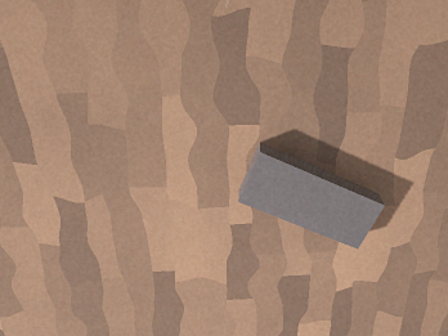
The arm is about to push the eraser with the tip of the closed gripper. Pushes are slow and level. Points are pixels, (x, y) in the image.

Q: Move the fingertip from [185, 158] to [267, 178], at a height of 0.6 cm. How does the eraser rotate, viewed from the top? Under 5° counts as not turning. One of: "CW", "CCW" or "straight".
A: straight
